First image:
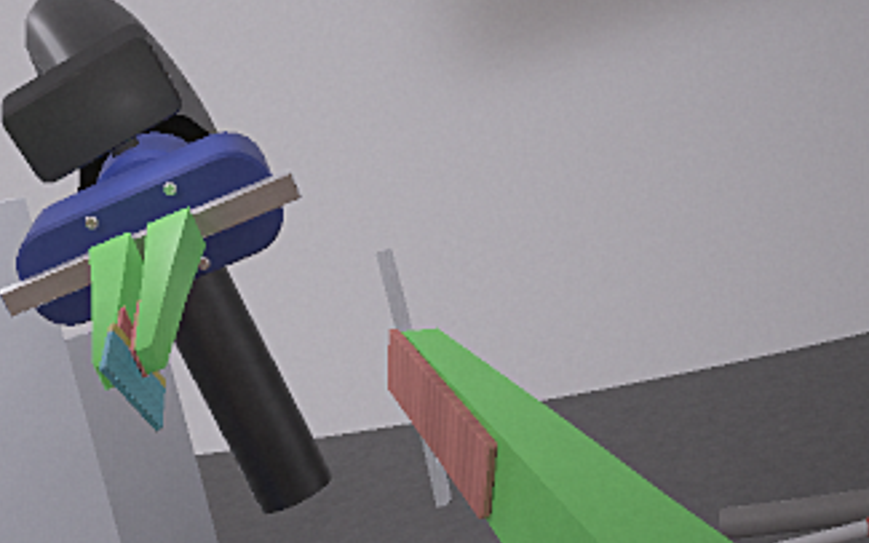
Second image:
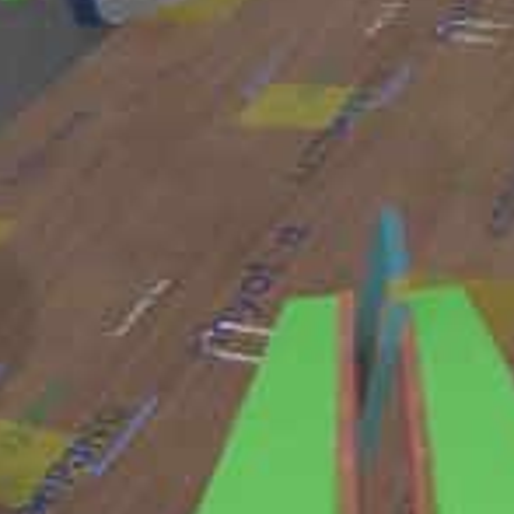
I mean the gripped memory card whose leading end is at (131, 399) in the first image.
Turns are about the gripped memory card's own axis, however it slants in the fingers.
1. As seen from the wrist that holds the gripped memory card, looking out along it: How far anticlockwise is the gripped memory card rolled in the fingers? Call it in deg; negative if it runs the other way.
-16.3
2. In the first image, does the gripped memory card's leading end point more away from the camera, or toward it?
Toward
